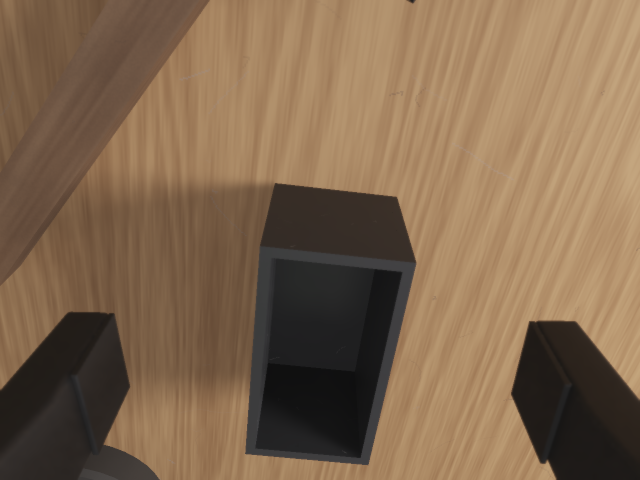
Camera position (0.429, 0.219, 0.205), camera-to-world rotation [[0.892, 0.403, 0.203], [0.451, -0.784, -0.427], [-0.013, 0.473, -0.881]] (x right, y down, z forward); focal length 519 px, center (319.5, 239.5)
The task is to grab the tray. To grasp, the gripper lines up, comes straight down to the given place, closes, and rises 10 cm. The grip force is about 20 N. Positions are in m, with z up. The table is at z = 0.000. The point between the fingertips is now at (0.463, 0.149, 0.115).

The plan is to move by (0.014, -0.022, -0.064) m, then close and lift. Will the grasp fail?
No.

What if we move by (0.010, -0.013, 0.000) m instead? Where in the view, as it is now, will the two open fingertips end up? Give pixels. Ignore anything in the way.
(149, 403) and (520, 410)
